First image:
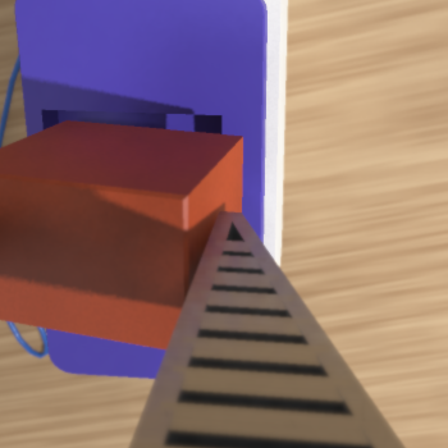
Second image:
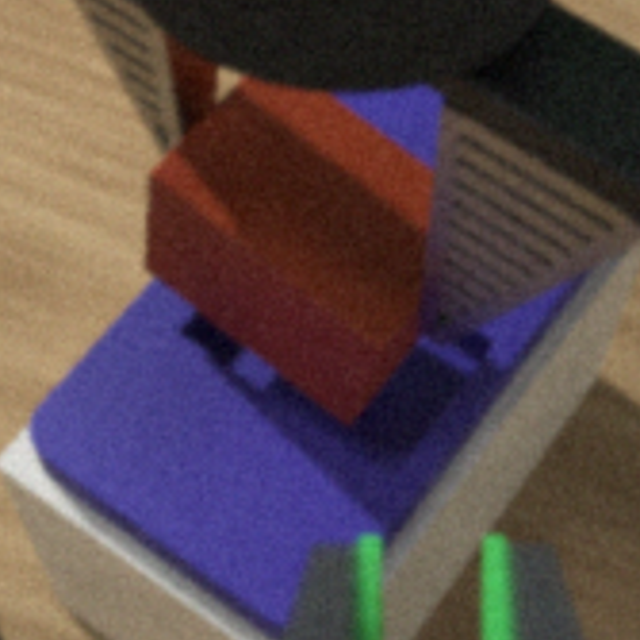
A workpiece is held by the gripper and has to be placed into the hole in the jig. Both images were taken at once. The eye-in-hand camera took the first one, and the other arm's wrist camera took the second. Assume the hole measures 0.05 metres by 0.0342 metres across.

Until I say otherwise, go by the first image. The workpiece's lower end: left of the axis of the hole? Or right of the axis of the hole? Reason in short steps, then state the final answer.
Leading end at x=154, y=186, hole at x=133, y=171
Gap along the axis ≈ 10.4 mm
Pushed straight in, it lands at x=164, y=171
Its miss has a component of 31.3 px right
Scale that way ≈ 3.52 px/mm
Offset = 31.3 / 3.52 = 8.9 mm
Answer: Right
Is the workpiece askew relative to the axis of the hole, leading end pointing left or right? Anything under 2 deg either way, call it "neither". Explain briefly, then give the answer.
Leading end at x=154, y=186
30 mm back along its center line: x=92, y=240
If it were straight, that would be at x=113, y=242
The difference has a component of 21.4 px left
At about 4.84 px/mm, that's 21.4 / 4.84 = 4.4 mm
Its back end leans asin(4.4 / 30) = 8° that way, so its leading end points right
Answer: Right
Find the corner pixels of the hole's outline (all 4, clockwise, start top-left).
x=41, y=109, x=221, y=115, x=222, y=231, x=51, y=223
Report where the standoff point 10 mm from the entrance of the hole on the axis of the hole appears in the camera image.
x=121, y=185
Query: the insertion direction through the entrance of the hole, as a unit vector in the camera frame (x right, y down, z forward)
[0.06, -0.23, 0.97]
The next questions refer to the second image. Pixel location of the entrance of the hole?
x=336, y=337
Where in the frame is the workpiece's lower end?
x=298, y=287
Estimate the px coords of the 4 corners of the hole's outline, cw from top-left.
x=285, y=208, x=495, y=342, x=393, y=478, x=177, y=332
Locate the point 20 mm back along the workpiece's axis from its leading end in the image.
x=310, y=241
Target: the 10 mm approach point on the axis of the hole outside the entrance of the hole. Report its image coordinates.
x=337, y=312
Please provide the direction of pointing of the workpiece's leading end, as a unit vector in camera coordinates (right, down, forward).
[-0.16, 0.40, 0.90]
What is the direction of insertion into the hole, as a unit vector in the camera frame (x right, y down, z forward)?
[-0.04, 0.49, 0.87]
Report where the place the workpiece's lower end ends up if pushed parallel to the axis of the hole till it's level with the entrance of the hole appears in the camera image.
x=298, y=314
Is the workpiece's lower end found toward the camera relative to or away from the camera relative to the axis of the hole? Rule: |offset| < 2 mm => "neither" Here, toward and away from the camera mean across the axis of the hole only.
Away
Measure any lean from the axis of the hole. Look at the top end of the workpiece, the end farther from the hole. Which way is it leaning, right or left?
Right
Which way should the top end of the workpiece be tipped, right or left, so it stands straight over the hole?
It should be tipped left.
